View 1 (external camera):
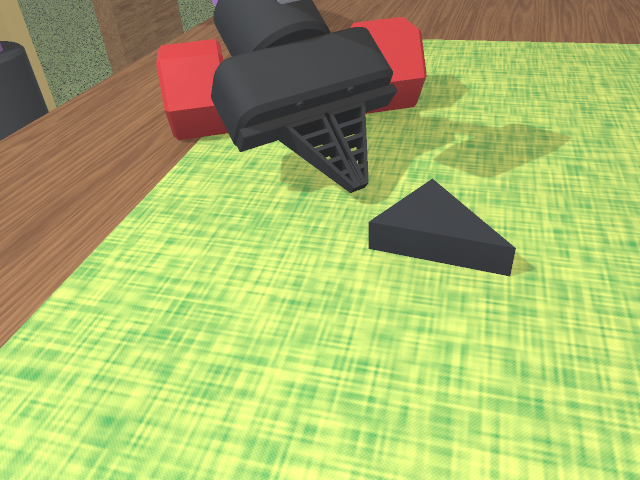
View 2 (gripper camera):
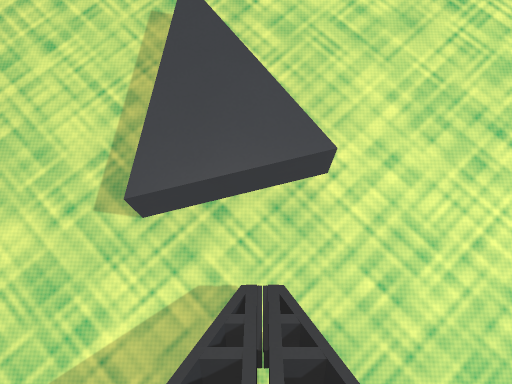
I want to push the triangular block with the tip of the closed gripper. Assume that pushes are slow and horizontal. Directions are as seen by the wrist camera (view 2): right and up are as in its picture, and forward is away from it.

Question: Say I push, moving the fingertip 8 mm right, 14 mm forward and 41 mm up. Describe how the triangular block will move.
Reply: It slides, and turns counterclockwise by about 20° (seen from above).

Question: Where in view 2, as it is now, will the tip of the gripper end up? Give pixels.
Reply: (289, 131)

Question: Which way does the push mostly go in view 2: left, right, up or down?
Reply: up

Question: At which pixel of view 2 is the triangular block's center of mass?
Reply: (217, 115)

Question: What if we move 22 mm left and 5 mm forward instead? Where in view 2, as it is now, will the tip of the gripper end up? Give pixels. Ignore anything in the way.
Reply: (173, 289)
